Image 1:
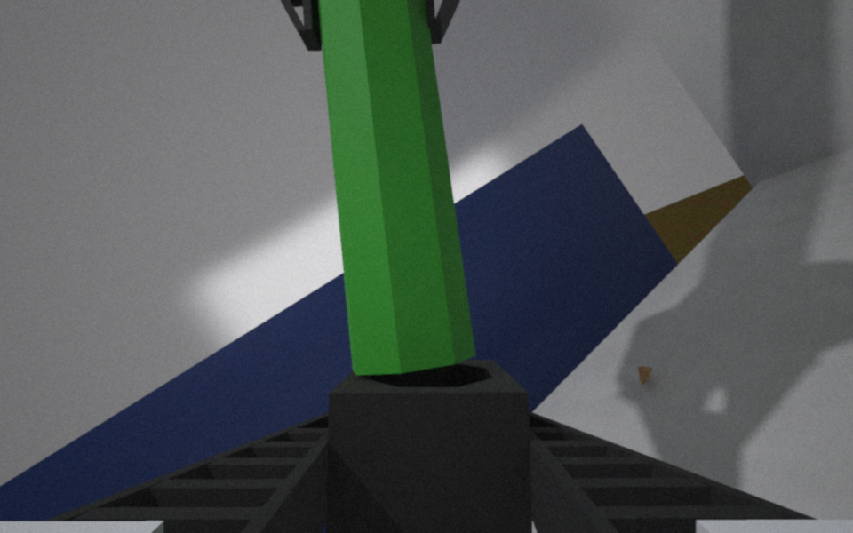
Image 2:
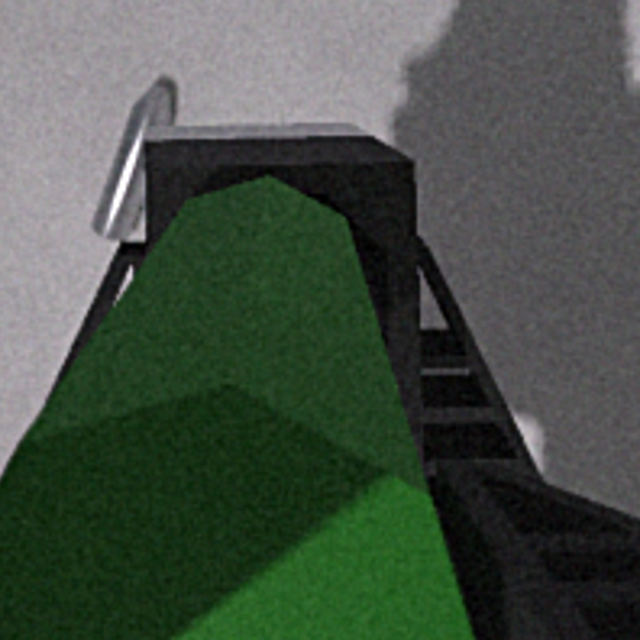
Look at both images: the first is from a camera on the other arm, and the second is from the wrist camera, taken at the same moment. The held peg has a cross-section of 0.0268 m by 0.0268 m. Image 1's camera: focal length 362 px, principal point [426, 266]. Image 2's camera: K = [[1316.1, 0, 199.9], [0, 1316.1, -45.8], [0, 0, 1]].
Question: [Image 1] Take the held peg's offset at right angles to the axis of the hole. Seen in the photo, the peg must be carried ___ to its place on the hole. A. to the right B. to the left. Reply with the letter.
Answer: A
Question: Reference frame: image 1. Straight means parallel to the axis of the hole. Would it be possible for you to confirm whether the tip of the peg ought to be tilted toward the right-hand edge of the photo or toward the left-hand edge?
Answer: It ought to be tilted toward the left-hand edge.
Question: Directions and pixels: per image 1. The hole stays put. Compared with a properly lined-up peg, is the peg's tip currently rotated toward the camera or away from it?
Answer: The tip is rotated 2.6° toward the camera.
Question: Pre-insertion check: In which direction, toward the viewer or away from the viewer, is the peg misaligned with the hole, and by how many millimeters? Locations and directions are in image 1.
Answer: Away from the viewer, 2.1 mm
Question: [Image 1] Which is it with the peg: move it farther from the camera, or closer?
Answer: Move it closer to the camera, 2.1 mm.
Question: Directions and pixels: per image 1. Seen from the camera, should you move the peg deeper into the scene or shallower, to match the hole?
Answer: Shallower
